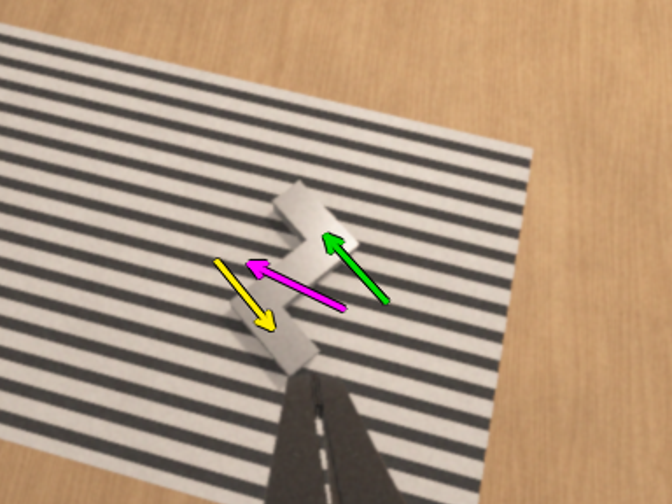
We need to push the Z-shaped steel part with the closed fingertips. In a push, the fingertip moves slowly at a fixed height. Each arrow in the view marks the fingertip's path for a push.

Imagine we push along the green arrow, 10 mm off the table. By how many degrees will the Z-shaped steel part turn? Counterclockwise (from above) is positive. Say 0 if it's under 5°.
22
